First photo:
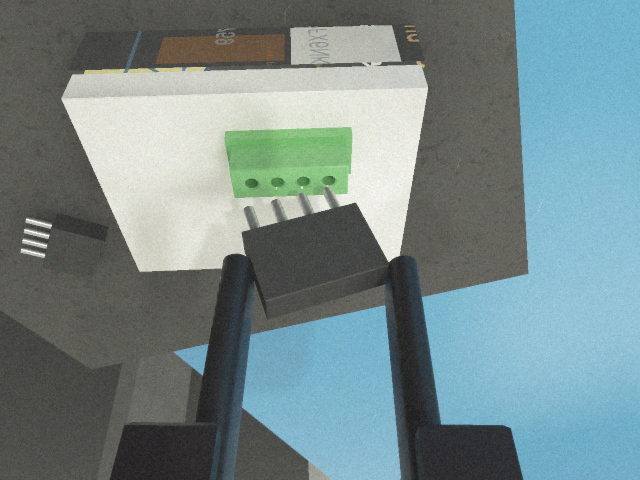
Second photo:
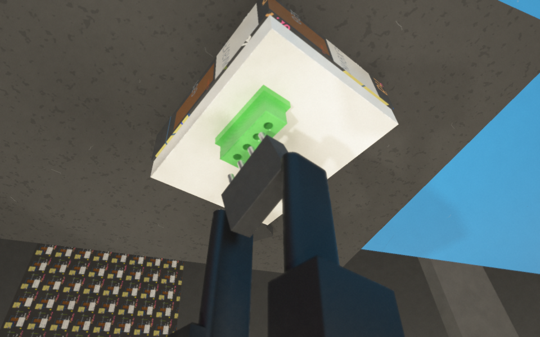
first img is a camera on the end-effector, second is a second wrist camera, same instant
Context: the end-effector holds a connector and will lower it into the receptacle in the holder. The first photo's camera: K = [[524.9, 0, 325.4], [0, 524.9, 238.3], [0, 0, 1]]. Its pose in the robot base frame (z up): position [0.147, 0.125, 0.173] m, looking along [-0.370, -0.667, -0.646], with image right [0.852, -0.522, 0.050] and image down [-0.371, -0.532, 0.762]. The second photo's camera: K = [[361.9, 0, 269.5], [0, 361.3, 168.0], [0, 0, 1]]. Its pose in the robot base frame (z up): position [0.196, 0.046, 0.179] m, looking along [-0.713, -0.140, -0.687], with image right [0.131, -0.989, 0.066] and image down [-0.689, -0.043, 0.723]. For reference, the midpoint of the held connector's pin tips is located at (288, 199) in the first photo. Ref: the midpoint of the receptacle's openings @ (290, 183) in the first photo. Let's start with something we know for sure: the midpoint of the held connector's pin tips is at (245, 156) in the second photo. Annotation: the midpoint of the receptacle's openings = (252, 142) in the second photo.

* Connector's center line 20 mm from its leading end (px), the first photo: (310, 250)
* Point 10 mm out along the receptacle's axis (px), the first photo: (290, 206)
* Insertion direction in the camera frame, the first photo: [-0.05, -0.76, 0.65]
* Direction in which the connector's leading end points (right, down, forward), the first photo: [-0.34, -0.73, 0.59]
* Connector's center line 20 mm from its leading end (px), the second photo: (256, 181)
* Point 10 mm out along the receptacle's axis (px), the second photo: (252, 157)
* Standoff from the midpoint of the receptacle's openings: 10.8 mm
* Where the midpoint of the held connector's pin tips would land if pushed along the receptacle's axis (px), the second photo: (245, 139)
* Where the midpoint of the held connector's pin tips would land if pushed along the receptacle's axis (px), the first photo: (288, 174)

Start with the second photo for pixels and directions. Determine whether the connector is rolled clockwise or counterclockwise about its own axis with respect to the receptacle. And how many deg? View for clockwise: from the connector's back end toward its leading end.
1.0 deg clockwise

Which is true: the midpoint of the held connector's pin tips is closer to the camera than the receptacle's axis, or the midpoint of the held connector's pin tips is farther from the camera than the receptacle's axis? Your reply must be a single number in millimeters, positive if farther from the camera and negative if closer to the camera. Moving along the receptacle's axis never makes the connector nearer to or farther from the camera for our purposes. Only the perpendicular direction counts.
-1.9

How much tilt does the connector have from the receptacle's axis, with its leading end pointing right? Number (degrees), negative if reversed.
-11.8

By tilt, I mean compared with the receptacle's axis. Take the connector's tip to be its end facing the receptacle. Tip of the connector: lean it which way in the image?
Right

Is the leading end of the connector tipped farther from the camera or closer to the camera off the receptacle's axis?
Farther
